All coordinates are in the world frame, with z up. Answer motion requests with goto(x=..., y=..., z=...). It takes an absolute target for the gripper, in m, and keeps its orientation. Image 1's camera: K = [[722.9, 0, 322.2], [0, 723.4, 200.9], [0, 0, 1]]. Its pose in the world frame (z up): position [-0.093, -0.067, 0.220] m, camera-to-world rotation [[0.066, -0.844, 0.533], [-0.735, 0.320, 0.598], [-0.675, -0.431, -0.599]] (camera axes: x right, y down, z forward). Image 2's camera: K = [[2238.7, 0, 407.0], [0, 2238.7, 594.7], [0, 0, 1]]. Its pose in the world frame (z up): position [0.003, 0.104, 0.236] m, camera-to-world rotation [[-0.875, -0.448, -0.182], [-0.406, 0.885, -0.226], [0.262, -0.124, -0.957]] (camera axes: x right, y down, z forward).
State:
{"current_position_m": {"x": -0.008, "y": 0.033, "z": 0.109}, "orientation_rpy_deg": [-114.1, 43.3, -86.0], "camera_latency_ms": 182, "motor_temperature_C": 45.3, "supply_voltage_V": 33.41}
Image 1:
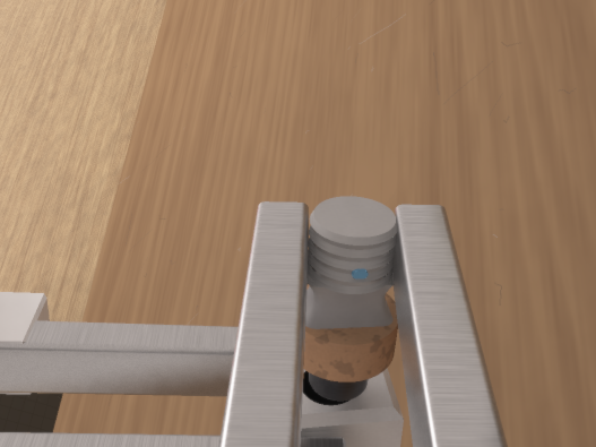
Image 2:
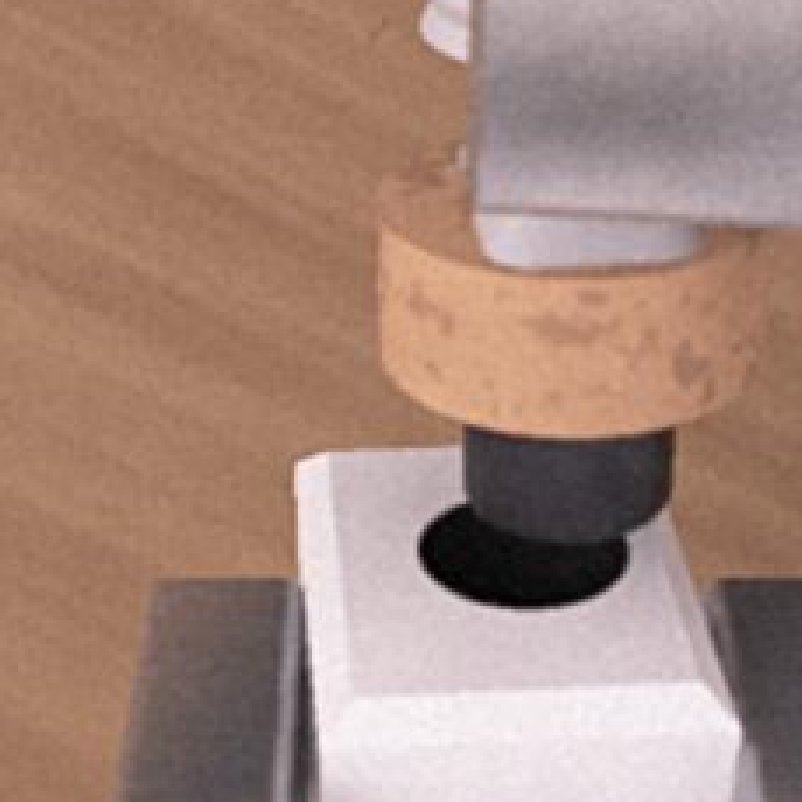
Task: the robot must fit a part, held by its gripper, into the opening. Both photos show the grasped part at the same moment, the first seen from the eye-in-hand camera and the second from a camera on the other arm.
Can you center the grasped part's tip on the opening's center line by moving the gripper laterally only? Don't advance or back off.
goto(x=-0.005, y=0.035, z=0.109)
